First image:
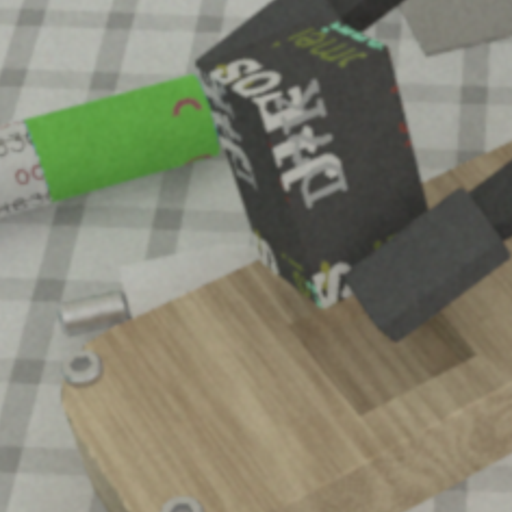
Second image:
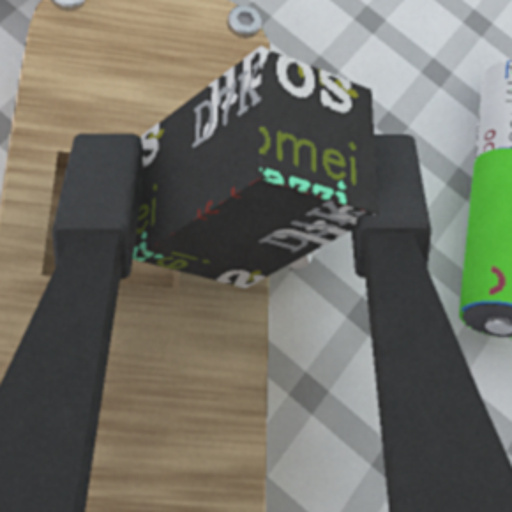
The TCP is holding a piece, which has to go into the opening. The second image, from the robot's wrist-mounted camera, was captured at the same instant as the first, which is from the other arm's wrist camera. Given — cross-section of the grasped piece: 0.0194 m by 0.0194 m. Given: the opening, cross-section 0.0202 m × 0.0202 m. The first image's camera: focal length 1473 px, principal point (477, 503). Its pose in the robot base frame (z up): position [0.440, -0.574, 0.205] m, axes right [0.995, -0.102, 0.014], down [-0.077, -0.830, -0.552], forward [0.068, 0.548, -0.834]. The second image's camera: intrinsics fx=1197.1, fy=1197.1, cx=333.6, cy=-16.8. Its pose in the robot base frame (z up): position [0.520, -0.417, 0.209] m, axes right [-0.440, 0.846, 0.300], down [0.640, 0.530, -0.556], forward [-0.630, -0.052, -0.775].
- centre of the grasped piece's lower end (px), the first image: (349, 258)
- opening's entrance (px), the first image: (381, 339)
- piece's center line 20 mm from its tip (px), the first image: (312, 132)
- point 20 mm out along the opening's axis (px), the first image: (375, 244)
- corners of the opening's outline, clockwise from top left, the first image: (287, 325), (402, 268), (477, 354), (359, 416)
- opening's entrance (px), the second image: (117, 218)
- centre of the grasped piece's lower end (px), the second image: (192, 212)
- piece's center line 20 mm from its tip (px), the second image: (271, 161)
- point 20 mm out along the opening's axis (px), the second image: (140, 160)
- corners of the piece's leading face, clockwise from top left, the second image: (139, 137), (246, 170), (244, 288), (131, 259)
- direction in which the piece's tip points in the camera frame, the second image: [-0.62, 0.47, 0.63]
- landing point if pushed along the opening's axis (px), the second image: (181, 232)
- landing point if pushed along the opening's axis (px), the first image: (352, 293)
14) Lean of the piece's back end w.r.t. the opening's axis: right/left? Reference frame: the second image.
right
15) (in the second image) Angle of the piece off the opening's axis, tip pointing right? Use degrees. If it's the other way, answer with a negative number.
-20
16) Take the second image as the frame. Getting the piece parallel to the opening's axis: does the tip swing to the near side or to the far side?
far side
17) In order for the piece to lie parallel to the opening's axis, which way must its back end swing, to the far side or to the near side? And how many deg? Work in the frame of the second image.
8 degrees to the near side
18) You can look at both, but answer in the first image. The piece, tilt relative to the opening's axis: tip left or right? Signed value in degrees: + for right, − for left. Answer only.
10
